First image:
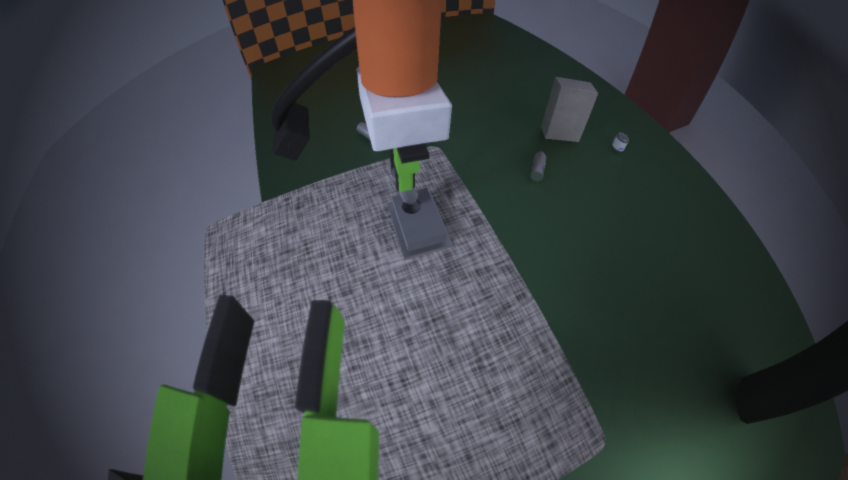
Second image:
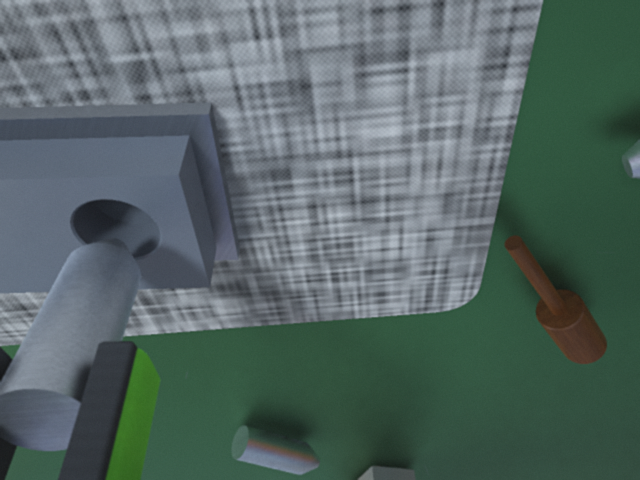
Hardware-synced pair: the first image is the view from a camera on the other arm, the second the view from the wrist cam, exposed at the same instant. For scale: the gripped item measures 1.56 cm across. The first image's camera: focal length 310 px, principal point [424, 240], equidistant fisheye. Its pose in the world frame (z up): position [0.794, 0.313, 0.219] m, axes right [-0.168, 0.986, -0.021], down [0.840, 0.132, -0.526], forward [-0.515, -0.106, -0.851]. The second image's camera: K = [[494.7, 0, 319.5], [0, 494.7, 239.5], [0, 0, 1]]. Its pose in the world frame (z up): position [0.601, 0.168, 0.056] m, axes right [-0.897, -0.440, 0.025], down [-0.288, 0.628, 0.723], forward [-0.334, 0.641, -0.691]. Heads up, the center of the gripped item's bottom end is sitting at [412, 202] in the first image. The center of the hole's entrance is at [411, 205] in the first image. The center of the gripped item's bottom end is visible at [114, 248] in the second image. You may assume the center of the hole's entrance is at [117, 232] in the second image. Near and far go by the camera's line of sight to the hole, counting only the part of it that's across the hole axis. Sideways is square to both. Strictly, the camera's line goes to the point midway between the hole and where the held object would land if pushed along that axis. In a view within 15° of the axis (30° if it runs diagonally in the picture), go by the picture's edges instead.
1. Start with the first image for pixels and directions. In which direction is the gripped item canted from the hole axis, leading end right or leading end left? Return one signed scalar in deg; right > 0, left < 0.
12
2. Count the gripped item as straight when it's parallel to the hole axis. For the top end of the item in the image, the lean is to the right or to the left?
left
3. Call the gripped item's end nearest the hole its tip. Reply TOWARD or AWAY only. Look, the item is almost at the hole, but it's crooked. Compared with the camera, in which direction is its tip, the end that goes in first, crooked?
TOWARD
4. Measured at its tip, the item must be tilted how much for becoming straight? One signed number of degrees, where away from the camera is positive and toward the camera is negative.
+2°
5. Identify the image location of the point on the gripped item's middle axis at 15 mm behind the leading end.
[408, 193]
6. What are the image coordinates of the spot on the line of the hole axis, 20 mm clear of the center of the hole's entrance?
[410, 192]
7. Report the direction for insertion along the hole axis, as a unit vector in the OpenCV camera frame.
[0.02, 0.53, 0.85]
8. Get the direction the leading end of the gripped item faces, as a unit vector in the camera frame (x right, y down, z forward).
[0.23, 0.52, 0.82]
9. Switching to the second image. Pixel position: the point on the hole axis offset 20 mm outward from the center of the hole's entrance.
[92, 300]
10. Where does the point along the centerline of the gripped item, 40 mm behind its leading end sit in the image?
[55, 388]
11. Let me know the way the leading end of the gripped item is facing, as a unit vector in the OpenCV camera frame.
[-0.10, -0.57, 0.82]
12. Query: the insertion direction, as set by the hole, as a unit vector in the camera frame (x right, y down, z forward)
[-0.02, -0.72, 0.69]
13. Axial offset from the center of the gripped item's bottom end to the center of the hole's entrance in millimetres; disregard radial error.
4.1 mm
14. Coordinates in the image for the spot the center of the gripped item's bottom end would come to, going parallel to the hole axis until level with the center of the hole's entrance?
[118, 235]
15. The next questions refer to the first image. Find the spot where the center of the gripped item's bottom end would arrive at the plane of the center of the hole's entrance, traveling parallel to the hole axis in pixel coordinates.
[412, 205]
